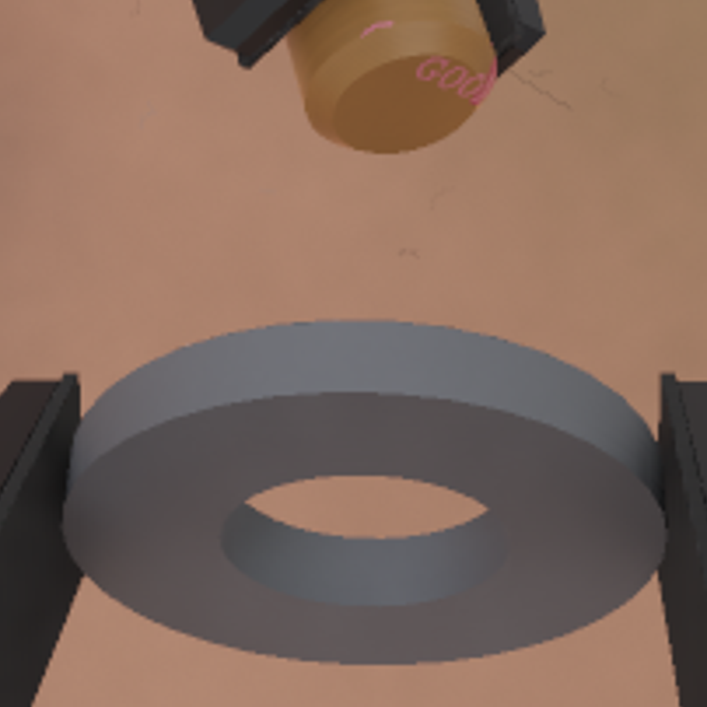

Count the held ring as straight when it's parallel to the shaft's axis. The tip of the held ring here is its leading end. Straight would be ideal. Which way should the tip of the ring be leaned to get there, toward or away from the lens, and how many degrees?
Toward the lens, 2°
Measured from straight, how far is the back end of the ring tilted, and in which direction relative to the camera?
2°, toward the camera
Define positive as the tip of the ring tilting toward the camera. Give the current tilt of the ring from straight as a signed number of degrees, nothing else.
-2
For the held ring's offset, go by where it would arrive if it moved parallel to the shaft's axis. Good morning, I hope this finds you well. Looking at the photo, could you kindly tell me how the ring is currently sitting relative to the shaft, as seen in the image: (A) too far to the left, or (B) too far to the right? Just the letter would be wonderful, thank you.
A
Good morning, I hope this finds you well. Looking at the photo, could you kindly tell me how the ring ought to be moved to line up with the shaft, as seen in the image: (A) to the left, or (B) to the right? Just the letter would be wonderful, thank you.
B
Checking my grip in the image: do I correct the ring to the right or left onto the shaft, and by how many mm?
Right, 11 mm
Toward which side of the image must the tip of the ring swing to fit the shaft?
Left
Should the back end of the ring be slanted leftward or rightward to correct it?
It should be slanted rightward.
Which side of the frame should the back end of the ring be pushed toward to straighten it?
Right
